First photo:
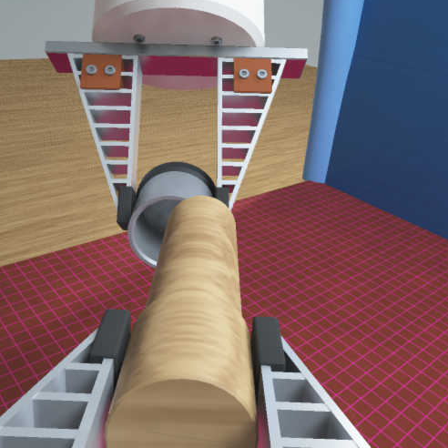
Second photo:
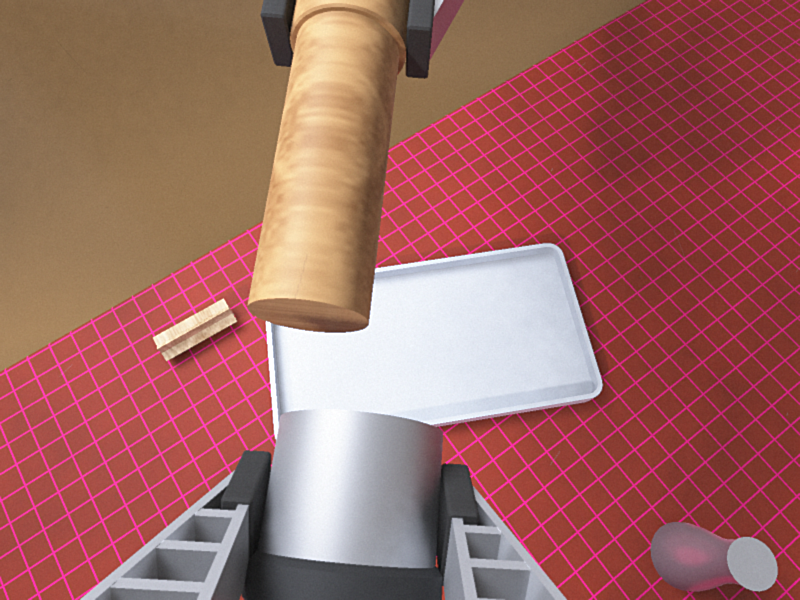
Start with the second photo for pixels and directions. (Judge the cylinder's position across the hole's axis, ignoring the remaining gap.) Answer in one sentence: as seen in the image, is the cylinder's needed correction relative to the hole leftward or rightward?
Its needed correction is rightward.

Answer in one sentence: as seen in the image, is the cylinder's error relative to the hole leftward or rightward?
Its error is leftward.

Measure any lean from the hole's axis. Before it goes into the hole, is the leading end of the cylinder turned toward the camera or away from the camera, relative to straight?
away

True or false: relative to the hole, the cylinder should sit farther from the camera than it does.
True

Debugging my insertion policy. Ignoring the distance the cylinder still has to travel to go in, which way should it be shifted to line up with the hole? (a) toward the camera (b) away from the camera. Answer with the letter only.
b
